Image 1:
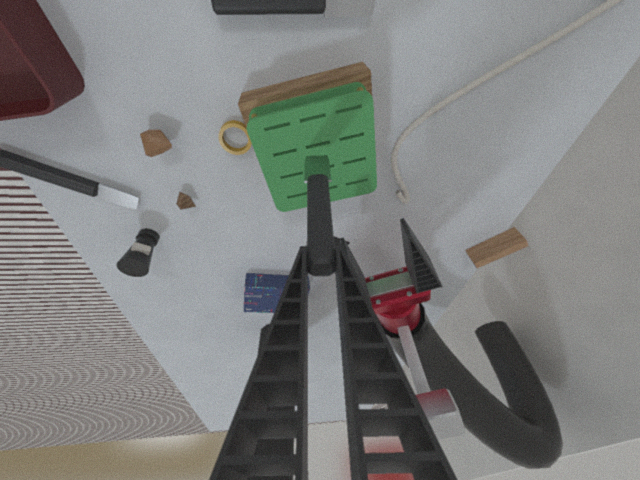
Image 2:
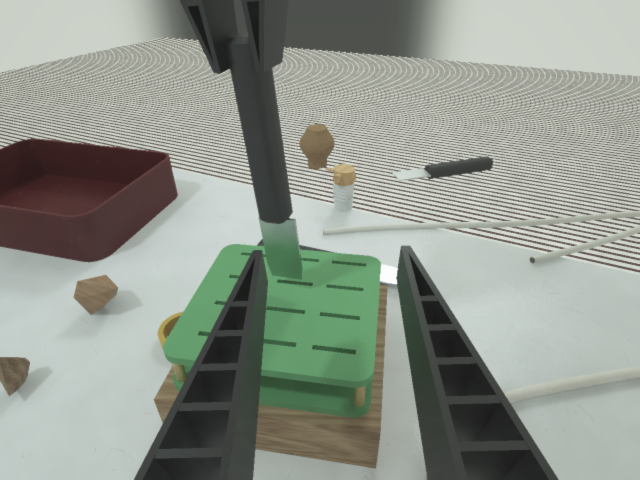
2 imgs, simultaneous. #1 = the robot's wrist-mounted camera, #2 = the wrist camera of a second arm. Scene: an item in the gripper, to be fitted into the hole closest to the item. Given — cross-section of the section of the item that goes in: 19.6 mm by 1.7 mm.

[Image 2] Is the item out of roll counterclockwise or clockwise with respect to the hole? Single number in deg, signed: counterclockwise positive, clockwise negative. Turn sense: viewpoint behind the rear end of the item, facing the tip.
-10
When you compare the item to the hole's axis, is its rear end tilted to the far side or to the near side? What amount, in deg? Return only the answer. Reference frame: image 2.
Far side, 1°
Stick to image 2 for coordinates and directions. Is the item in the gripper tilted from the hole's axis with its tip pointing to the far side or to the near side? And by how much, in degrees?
Near side, 1°
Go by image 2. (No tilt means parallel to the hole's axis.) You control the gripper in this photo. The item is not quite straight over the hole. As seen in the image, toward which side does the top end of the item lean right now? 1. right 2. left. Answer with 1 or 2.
2
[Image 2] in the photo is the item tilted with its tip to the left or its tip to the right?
right
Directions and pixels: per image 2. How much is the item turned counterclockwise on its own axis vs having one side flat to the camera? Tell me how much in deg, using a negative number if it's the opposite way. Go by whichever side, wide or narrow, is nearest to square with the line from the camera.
-29
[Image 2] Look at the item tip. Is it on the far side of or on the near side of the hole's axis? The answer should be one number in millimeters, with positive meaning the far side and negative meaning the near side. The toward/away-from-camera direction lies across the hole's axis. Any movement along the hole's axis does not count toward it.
-4.4
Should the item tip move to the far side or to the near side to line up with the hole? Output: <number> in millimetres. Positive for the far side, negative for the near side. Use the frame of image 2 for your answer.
4.4
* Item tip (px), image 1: (316, 155)
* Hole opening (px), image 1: (318, 144)
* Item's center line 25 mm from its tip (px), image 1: (317, 172)
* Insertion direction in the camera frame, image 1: [-0.09, -0.69, 0.72]
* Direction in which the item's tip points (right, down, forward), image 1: [-0.01, -0.71, 0.71]
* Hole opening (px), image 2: (294, 282)
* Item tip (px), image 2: (286, 277)
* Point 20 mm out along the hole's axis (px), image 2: (293, 254)
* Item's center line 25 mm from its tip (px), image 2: (280, 239)
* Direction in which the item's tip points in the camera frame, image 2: [0.09, 0.83, 0.56]
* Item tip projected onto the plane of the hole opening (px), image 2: (287, 288)
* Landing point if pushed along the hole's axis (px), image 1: (315, 151)
